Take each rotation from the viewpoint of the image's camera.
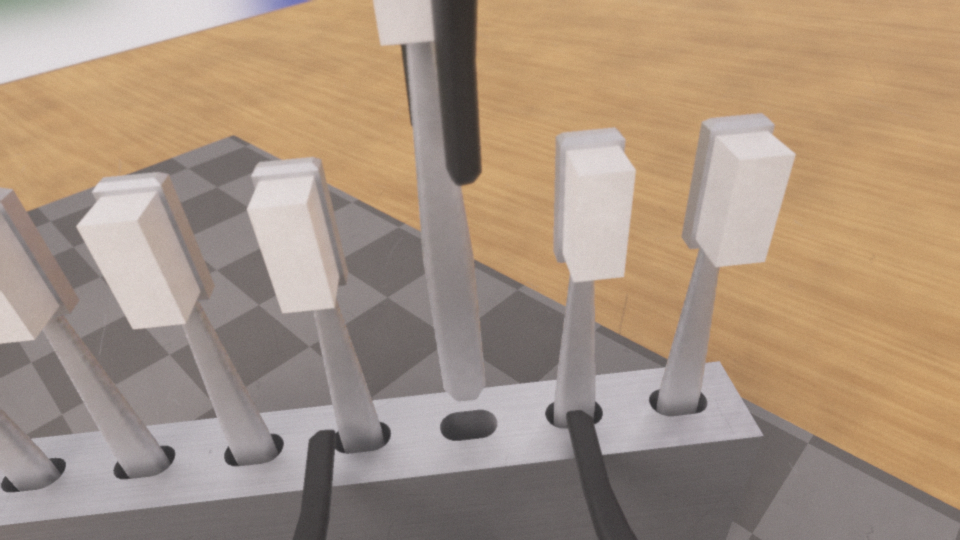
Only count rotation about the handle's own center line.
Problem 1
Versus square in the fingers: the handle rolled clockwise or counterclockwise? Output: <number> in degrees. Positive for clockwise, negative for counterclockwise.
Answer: 19
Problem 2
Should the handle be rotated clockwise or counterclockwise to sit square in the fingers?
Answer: Counterclockwise
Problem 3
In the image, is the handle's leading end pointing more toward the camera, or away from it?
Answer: Away
